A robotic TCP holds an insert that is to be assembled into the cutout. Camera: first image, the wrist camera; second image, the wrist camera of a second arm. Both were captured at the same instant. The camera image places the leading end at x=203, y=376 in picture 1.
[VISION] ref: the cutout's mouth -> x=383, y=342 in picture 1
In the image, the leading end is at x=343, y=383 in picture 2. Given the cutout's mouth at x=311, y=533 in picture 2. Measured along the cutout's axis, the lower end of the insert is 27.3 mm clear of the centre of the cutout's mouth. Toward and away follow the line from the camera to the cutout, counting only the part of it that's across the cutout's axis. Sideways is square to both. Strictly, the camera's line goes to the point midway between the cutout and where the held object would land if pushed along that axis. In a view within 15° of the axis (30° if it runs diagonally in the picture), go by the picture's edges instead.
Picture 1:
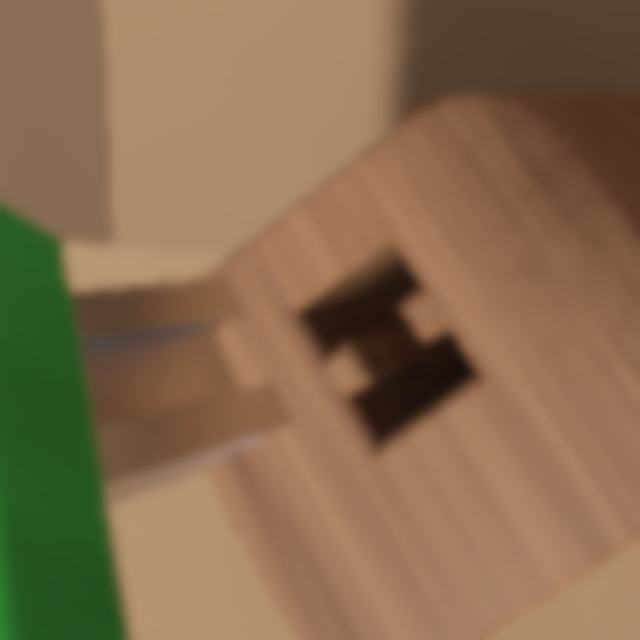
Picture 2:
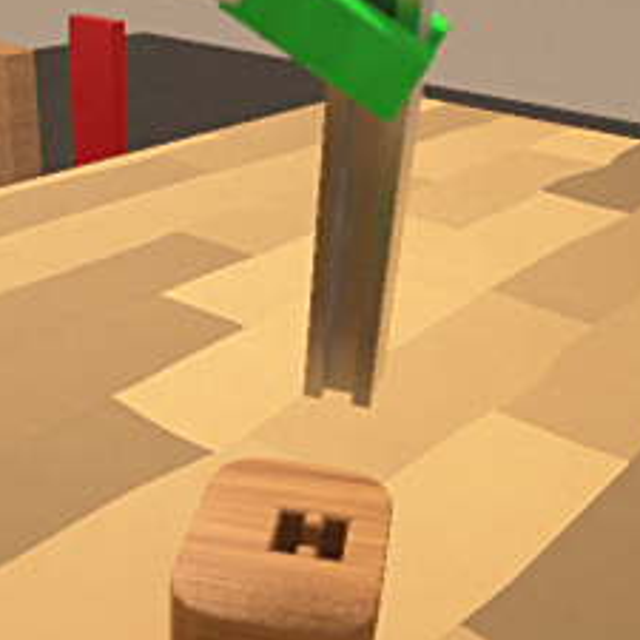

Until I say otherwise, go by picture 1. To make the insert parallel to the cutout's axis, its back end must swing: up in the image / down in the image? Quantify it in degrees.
1 degree down
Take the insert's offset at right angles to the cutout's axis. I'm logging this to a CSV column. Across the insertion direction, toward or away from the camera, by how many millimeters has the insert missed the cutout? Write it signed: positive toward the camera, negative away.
-3.6
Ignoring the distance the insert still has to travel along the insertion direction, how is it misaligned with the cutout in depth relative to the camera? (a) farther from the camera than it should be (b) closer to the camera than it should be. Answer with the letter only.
a
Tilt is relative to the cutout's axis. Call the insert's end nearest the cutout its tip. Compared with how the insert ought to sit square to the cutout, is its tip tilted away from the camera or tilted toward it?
Away from the camera
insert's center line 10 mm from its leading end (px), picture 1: x=152, y=388
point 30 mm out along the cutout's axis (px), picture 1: x=235, y=392
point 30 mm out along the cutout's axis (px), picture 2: x=327, y=375
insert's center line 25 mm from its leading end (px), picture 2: x=359, y=235
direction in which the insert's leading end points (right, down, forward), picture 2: [0.00, 0.78, 0.63]
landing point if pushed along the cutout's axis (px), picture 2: x=327, y=525
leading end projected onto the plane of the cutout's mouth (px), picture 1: x=340, y=334
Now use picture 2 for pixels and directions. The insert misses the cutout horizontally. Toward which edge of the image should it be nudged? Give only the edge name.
left
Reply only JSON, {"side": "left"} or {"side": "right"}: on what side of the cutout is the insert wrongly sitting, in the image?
{"side": "right"}
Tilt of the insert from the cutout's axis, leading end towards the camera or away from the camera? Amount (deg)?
6 degrees away
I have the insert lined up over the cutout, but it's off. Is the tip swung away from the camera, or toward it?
Away from the camera.
